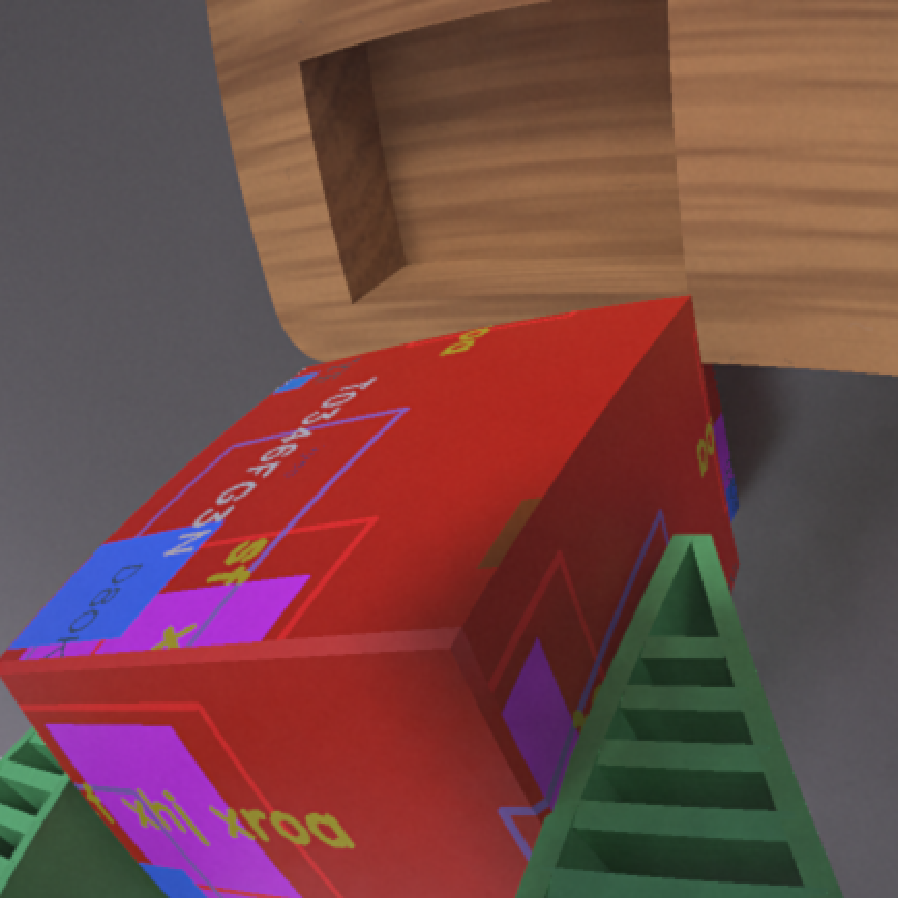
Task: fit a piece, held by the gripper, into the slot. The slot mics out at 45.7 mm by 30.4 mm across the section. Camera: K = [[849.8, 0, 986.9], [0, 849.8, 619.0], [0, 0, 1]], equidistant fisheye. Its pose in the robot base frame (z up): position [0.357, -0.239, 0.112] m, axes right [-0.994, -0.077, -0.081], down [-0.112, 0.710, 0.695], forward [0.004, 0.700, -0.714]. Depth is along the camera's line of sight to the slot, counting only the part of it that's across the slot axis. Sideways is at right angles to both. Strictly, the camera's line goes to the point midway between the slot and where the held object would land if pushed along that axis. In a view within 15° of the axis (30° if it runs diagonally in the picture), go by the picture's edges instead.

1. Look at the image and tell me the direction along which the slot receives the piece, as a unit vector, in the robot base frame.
[0.00, 0.00, -1.00]
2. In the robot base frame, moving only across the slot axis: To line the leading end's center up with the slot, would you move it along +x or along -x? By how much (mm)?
+x, 6.8 mm
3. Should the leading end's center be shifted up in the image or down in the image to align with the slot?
up
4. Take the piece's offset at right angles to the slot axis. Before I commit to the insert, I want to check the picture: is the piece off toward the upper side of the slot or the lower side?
It's off toward the lower side in the picture.
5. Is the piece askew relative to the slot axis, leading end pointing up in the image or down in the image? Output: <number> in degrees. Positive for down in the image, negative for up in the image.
+1
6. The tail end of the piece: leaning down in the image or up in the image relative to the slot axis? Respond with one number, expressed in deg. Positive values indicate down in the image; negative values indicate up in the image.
-1
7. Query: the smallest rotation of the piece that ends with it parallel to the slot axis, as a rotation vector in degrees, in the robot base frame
[-7, 9, 0]
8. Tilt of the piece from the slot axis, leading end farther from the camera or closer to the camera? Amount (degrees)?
farther, 11°
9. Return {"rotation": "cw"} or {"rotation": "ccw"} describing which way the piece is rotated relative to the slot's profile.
{"rotation": "ccw"}
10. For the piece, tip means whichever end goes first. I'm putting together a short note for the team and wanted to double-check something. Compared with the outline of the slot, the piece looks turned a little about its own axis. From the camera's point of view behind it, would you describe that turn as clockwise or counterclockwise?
Counterclockwise
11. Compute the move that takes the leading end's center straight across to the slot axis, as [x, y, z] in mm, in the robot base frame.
[6.8, -27.4, 0.0]
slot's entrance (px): [473, 162]
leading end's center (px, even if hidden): [512, 459]
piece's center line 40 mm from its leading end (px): [317, 750]
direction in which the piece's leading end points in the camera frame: [-0.08, -0.61, 0.78]
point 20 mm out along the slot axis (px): [346, 236]
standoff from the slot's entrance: 13.1 mm
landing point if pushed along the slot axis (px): [569, 392]
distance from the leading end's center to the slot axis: 28.2 mm
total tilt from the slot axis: 11°
